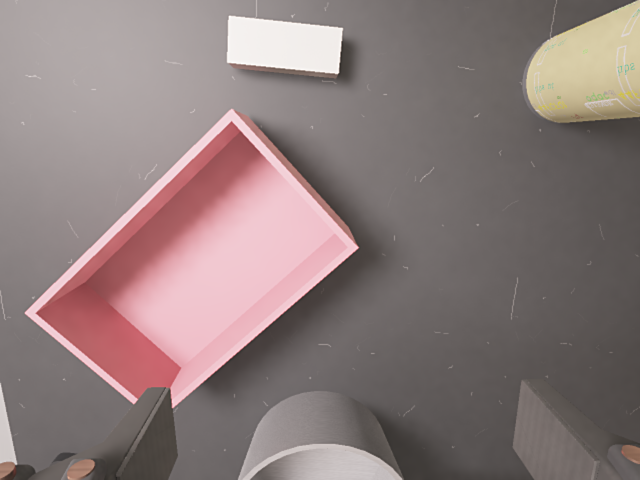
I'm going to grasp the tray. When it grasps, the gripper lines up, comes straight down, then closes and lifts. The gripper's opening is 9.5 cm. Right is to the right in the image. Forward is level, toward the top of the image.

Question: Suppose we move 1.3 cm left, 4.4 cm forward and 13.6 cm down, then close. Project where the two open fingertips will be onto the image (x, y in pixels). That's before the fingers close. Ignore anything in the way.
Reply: [222, 197] and [385, 195]

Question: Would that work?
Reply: Yes.

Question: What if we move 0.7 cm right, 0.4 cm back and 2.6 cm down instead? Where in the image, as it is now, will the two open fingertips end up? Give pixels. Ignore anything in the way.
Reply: [221, 380] and [496, 374]

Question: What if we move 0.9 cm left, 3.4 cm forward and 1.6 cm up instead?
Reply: [92, 339] and [532, 331]

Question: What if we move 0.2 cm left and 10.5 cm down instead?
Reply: [235, 286] and [412, 284]

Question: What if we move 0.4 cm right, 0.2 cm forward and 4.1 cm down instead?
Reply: [222, 342] and [473, 337]

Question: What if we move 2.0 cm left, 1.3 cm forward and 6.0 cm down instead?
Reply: [170, 295] and [399, 292]
